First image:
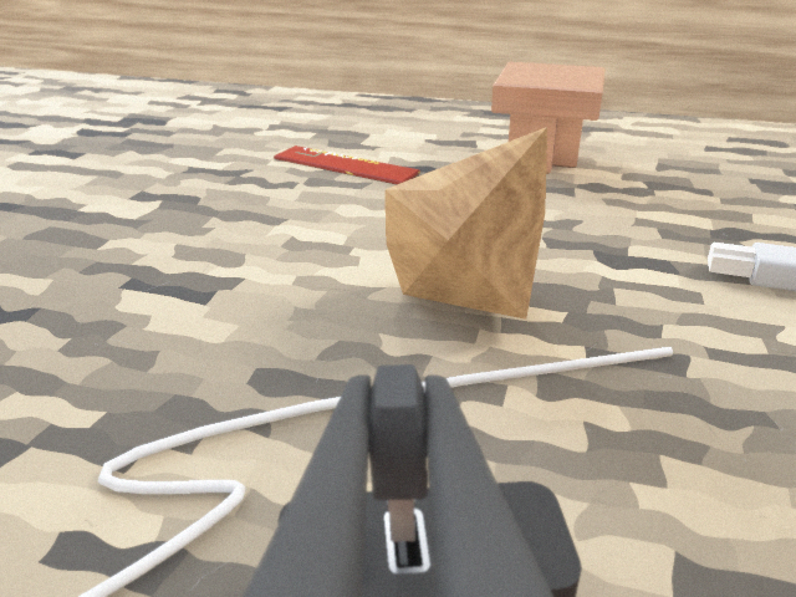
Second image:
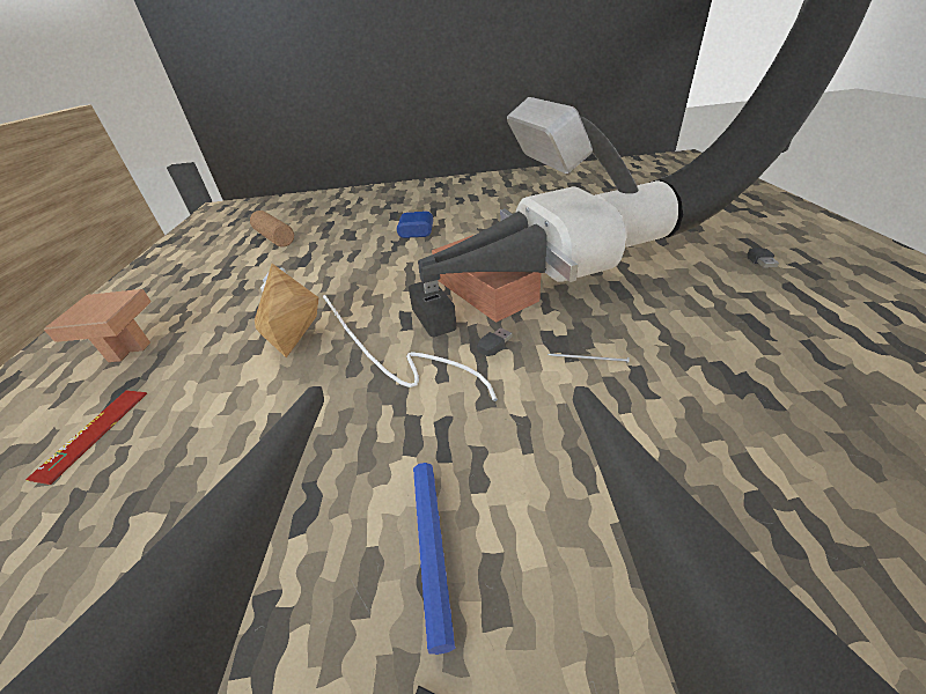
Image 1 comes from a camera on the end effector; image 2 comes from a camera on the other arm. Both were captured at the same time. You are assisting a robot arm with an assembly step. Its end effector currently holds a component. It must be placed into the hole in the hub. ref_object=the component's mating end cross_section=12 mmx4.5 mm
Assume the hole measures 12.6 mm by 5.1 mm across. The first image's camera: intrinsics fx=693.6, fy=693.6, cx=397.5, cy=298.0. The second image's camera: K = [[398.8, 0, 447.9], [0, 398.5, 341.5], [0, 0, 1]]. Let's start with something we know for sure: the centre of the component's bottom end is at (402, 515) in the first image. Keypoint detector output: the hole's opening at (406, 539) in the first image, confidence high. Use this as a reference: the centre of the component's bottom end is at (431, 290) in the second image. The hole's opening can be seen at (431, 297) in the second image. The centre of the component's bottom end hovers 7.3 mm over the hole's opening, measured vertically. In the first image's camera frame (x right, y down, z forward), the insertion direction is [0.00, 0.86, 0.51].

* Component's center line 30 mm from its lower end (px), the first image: (396, 386)
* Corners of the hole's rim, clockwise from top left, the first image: (390, 514), (416, 513), (423, 566), (395, 568)
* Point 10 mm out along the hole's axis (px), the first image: (406, 502)
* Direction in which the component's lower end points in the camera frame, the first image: [0.04, 0.86, 0.52]
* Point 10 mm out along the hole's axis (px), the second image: (430, 288)
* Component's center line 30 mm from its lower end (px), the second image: (428, 259)
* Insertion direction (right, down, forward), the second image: [0.09, 0.78, 0.62]
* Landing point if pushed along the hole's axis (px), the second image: (432, 298)
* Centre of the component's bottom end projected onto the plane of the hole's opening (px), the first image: (402, 542)
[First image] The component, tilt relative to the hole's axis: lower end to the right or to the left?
Right
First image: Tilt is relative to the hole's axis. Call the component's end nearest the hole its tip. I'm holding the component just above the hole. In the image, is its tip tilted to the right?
Yes
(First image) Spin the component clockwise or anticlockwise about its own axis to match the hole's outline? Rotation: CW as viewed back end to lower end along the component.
Anticlockwise
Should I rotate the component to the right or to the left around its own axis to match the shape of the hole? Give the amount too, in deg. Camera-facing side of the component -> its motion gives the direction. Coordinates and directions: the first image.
Right, 4.9°
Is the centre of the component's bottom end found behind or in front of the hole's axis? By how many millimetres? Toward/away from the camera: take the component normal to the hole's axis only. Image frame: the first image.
In front, 1 mm
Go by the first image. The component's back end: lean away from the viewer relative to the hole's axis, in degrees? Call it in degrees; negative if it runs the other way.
-0.3
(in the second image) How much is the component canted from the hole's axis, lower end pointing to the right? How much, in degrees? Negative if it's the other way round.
-0.8
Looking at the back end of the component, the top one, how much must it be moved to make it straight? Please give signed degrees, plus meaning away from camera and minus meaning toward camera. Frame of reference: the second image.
+2.2°
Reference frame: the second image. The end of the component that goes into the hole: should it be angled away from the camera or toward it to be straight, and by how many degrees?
Toward the camera, 2.2°
